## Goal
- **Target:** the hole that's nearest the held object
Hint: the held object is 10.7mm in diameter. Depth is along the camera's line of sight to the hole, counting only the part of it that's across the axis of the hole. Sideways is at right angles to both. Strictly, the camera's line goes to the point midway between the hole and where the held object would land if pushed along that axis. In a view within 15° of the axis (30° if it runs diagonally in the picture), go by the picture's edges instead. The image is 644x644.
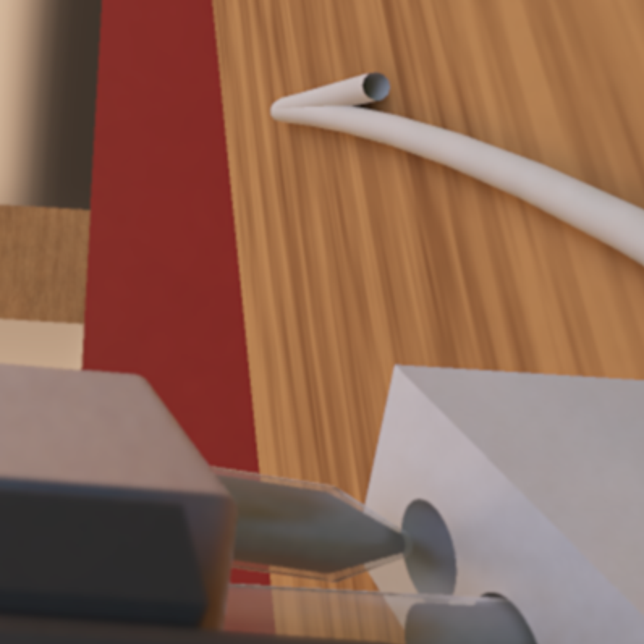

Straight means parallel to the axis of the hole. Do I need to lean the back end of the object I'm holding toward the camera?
No.

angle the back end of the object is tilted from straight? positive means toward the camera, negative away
+5°

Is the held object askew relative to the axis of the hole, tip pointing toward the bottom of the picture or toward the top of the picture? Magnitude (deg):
5 deg down

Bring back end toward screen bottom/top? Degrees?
Toward screen bottom, 5°
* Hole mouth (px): [427, 551]
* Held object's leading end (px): [405, 544]
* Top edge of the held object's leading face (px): [404, 532]
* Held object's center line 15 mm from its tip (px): [288, 526]
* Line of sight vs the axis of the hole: 61 deg
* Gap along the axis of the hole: 2.6 mm
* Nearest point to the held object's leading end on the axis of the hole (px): [406, 550]
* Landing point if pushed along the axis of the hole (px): [426, 545]
